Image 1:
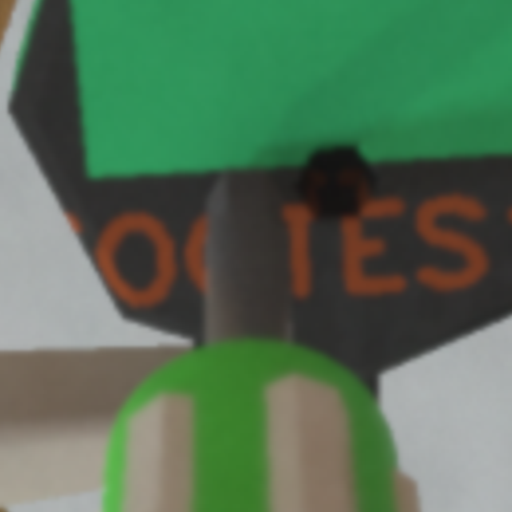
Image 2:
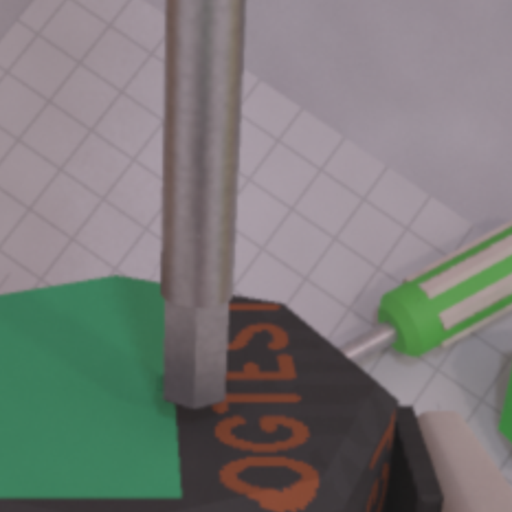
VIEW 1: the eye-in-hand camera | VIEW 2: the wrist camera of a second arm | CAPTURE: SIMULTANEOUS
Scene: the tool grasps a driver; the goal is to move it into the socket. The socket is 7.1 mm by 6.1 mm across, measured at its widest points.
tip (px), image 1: (245,197)
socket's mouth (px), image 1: (337,183)
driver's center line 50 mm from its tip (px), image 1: (251,469)
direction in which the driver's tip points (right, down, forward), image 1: [-0.02, -0.55, 0.83]
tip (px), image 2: (193,395)
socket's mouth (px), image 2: (191,380)
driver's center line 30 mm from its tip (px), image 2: (204,58)
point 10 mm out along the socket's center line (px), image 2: (194,283)
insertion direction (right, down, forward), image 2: [0.00, 0.85, 0.53]
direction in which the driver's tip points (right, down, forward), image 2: [0.00, 0.85, 0.53]
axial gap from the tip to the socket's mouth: 2.6 mm
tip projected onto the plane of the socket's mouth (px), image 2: (192,421)
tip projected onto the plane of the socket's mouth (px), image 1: (245,185)

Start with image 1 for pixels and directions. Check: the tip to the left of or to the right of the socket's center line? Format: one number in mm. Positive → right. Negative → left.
-7.7

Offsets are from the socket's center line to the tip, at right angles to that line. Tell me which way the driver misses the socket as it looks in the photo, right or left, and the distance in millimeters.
Left, 7.7 millimeters
